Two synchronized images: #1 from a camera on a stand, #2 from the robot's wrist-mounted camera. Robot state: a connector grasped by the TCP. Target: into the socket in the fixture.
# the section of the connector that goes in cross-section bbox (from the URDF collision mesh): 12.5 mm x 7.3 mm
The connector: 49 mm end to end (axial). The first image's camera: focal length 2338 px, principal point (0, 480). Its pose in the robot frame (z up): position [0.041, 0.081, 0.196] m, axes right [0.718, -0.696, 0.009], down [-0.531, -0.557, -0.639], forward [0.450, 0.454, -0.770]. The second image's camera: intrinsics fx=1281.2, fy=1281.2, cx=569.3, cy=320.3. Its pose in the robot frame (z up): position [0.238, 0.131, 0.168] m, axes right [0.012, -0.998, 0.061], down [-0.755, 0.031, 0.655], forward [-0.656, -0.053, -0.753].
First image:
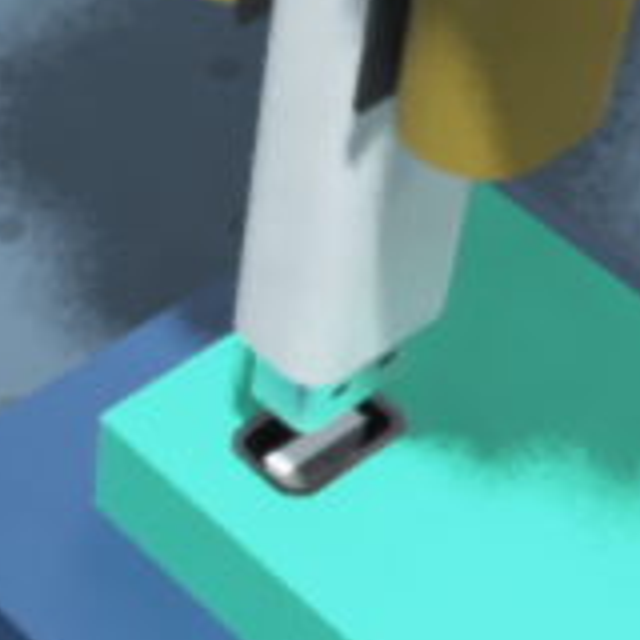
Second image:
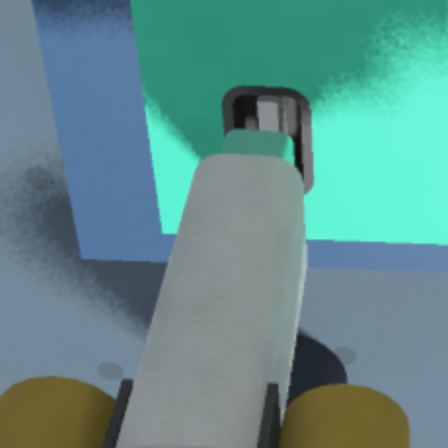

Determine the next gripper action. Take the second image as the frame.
It's lined up and straight, so slide it straight in.
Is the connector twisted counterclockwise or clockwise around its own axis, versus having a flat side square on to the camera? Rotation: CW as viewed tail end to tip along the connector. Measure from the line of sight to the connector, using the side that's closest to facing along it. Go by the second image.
counterclockwise
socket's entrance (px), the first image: (317, 432)
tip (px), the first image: (327, 379)
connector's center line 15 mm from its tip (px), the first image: (349, 254)
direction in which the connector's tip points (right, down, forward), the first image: [-0.01, 0.64, 0.77]
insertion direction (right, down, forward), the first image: [-0.01, 0.64, 0.77]
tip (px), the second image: (261, 177)
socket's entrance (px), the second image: (269, 143)
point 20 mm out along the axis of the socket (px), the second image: (246, 250)
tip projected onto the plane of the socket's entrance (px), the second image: (268, 143)
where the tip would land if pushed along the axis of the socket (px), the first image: (318, 432)
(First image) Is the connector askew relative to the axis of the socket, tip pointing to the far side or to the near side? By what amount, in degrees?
0°
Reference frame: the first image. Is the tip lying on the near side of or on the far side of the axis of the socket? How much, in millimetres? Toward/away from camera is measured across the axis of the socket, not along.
0.1 mm to the far side
